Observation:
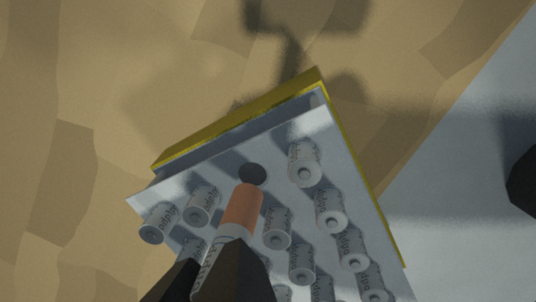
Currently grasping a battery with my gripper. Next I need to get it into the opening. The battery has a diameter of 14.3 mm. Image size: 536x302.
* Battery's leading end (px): (248, 194)

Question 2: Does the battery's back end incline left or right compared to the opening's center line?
Left
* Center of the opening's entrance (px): (252, 175)
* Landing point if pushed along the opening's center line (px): (252, 180)

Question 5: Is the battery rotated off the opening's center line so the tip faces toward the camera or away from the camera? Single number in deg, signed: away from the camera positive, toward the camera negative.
-6

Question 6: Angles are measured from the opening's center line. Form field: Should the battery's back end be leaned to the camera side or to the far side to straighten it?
The back end should be leaned 6° to the camera side.
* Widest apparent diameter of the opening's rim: 29 px
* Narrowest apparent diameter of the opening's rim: 24 px
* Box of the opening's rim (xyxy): [237, 163, 266, 187]
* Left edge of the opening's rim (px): (237, 171)

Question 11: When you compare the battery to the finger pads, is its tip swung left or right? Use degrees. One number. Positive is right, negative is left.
+7
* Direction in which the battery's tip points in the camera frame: [0.17, -0.53, 0.83]

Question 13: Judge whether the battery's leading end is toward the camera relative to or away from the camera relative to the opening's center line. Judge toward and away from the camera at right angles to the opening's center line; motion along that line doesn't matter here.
Away

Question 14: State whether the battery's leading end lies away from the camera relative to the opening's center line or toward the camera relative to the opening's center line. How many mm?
Away, 2.6 mm
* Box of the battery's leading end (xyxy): [233, 182, 263, 205]
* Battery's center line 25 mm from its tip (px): (233, 237)
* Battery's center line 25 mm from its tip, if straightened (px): (237, 233)
